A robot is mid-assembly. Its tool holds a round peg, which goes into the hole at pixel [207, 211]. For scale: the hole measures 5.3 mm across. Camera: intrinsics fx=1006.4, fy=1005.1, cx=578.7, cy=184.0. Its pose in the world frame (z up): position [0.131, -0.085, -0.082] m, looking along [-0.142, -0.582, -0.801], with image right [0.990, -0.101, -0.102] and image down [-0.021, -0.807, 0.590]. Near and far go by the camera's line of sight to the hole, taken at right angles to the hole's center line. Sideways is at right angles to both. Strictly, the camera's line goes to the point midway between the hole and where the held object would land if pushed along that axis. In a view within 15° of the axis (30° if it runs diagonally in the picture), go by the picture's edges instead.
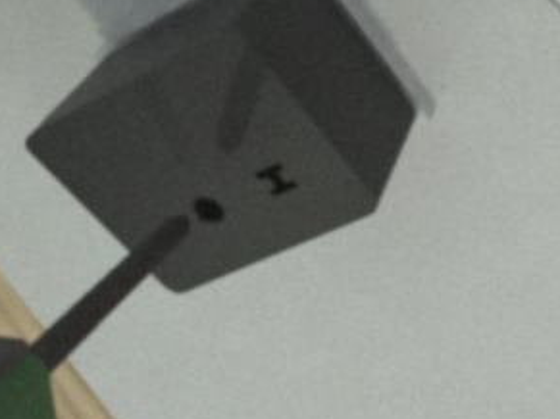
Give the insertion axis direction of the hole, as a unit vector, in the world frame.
[0.00, 0.00, -1.00]
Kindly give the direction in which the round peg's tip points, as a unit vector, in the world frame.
[-0.05, -0.23, -0.97]
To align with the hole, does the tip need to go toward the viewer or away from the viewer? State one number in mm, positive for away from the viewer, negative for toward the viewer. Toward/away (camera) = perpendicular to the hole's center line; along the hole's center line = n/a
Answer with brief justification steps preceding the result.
Tip at (182, 222), hole at (207, 211)
Gap along the axis ≈ 10.1 mm
Pushed straight in, it lands at (206, 186)
Its miss has a component of 21.1 px toward the viewer
Scale that way ≈ 4.09 px/mm
Offset = 21.1 / 4.09 = 5.2 mm
So: 5.2
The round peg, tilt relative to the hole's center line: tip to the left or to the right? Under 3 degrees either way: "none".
Right
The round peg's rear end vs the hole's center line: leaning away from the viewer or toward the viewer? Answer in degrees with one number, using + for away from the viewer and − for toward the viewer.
-12
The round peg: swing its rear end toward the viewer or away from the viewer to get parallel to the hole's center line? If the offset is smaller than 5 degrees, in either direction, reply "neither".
Away
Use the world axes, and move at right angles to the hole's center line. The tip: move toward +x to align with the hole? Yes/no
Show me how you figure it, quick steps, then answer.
Move to the right ≈ 2.5 mm, along [0.74, -0.67, 0.00]
Move away from the viewer ≈ 5.2 mm, along [-0.67, -0.74, 0.00]
x: 2.5 × 0.74 + 5.2 × -0.67 = -1.6 mm
So: No
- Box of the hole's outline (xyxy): [193, 199, 222, 222]
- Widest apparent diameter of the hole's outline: 31 px
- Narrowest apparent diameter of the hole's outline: 21 px
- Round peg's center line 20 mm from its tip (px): (123, 278)
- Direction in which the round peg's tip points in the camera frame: [0.08, -0.39, 0.92]
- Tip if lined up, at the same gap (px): (184, 247)
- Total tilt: 13 degrees
